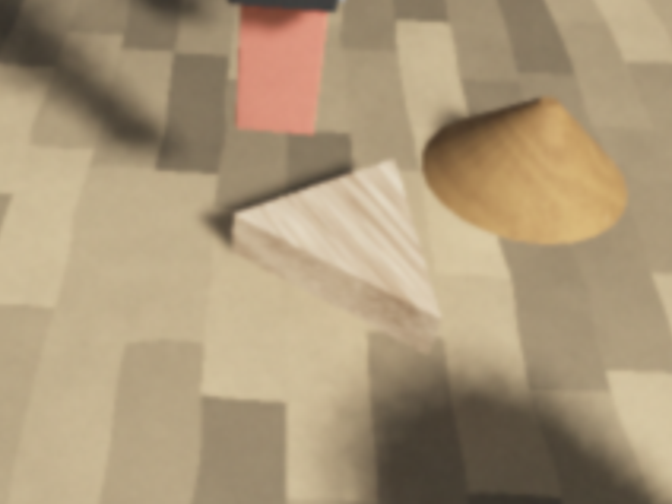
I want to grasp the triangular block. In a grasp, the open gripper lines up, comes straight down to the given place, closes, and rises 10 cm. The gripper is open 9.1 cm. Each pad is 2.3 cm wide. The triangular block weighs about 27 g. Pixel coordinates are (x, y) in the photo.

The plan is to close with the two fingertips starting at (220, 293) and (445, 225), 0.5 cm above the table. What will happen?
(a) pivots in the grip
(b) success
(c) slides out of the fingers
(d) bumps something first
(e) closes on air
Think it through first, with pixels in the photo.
Way in: clear.
The fingers overlap it by 1.3 cm from their tips.
Width at the pads: 5.6 cm
Once gripped, the pads press on it about 25° from head-on.
Weight: about 27 g
Center of mass: (351, 245), 0.1 cm horizontally from the middle of where it's gripped
The pads can hold that.
Answer: b
